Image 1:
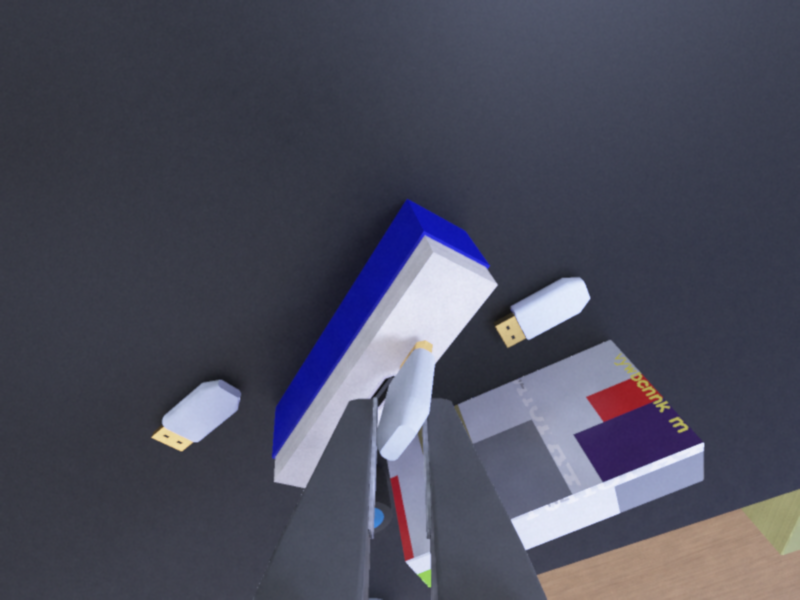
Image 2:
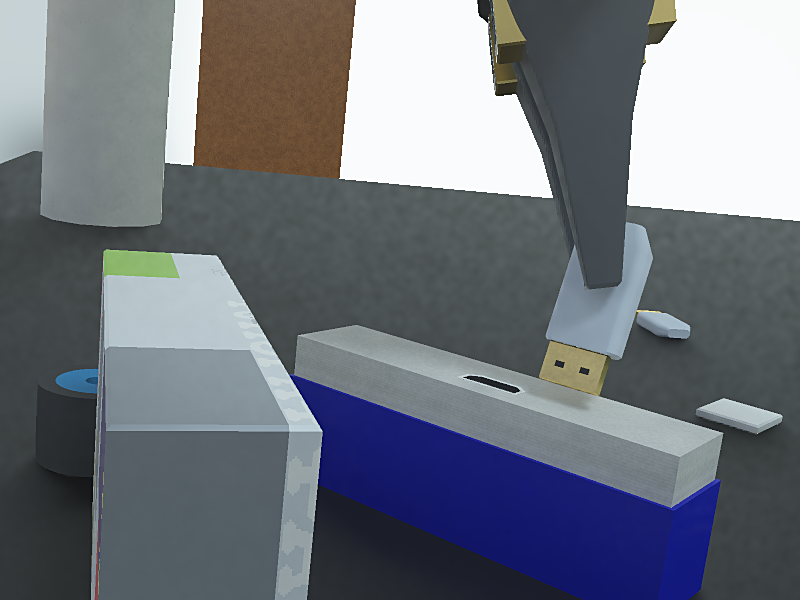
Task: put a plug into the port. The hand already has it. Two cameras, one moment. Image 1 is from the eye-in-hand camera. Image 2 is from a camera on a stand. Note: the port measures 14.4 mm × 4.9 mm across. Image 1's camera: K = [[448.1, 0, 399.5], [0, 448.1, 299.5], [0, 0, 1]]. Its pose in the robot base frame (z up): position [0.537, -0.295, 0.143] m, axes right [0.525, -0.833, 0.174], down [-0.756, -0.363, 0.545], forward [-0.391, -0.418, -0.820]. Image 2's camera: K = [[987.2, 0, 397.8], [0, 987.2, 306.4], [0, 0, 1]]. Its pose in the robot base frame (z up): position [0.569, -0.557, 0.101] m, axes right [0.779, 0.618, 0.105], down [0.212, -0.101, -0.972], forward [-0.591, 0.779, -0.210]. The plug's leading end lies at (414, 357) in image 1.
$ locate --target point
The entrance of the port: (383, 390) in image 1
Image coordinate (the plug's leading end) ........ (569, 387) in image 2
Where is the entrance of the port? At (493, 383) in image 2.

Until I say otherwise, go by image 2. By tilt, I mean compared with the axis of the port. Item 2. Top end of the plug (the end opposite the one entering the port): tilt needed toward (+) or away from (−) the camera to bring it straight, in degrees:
18°
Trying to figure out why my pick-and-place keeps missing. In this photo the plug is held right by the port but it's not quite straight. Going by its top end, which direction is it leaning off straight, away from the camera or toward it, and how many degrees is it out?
Away from the camera, 18°
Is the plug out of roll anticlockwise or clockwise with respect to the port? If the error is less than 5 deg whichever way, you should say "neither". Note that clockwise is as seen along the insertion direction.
neither
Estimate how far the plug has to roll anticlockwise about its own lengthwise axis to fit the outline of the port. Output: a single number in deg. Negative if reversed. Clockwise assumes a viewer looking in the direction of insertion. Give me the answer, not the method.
-2
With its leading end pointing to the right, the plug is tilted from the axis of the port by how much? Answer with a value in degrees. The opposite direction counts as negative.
-10
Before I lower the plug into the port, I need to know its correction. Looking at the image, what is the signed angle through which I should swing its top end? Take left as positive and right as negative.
10°
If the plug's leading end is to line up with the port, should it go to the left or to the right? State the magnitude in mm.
Left, 17.3 mm
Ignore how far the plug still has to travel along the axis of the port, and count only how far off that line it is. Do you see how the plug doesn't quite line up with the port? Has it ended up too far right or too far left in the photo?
It's ended up too far right.
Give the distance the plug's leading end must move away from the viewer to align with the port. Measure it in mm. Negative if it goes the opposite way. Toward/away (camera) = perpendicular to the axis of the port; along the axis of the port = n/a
8.4
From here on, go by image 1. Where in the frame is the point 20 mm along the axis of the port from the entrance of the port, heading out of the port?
(393, 439)
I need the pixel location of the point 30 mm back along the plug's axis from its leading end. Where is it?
(402, 418)
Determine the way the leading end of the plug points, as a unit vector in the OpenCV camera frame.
[0.13, -0.38, 0.91]
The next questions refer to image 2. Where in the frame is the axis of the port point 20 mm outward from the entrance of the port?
(504, 300)
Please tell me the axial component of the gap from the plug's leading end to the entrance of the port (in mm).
4.1 mm
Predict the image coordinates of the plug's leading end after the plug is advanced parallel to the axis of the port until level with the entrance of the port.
(567, 405)
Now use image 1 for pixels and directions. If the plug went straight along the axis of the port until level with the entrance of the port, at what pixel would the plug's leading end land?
(412, 348)
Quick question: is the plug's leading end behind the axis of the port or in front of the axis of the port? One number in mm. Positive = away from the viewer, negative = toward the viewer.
-14.8
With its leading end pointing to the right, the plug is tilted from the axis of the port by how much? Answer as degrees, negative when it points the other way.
15
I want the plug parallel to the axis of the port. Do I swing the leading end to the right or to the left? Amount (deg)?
Left, 15 deg
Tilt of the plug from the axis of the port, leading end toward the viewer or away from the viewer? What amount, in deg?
Away, 14 deg
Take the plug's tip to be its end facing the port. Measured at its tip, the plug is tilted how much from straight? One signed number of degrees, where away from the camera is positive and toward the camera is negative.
+14°
